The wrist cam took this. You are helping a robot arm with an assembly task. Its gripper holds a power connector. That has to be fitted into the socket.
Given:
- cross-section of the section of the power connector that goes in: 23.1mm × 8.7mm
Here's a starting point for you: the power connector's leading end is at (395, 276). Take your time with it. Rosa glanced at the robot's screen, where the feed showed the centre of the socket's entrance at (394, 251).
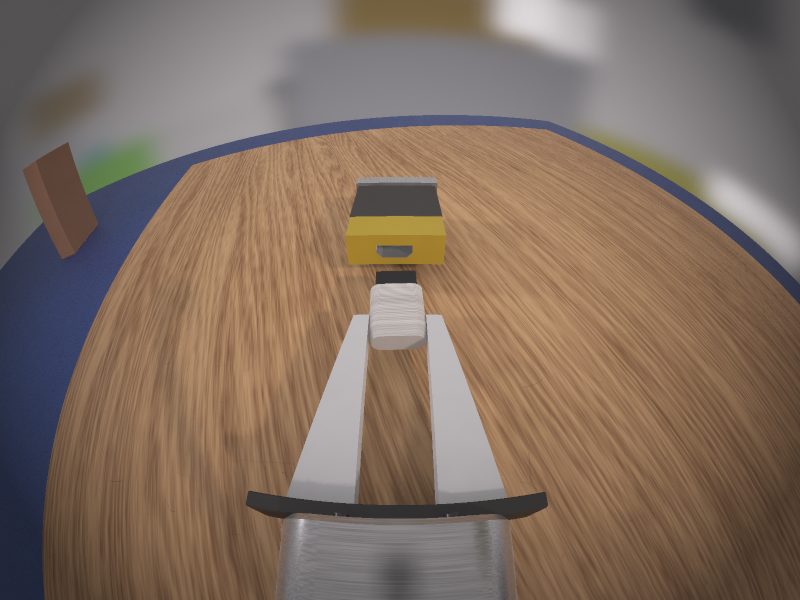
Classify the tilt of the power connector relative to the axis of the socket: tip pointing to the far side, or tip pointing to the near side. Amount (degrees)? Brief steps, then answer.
If it were straight, the power connector would be seen about 38° from end-on
It's seen about 42° from end-on
Its rear end leans 42 - 38 = 4° to the far side, so its tip points to the near side
Answer: Near side, 4 degrees

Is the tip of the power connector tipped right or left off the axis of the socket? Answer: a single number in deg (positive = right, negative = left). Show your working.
Tip at (395, 276)
30 mm back along its center line: (397, 314)
If it were straight, that would be at (395, 311)
The difference has a component of 2.0 px right
At about 1.9 px/mm, that's 2.0 / 1.9 = 1.1 mm
Its rear end leans asin(1.1 / 30) = 2° that way, so its tip points left
Answer: -2

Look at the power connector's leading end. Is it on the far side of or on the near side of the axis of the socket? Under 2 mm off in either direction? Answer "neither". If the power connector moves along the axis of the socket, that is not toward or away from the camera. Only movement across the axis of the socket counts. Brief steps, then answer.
Tip at (395, 276), socket at (394, 251)
Gap along the axis ≈ 26.2 mm
Pushed straight in, it lands at (396, 251)
Its miss has a component of 0.1 px to the near side
Scale that way ≈ 1.25 px/mm
Offset = 0.1 / 1.25 = 0.1 mm
Answer: neither
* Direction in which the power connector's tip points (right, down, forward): [-0.03, -0.73, 0.69]
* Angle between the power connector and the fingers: 4 degrees
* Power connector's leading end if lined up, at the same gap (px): (393, 276)
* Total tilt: 4 degrees
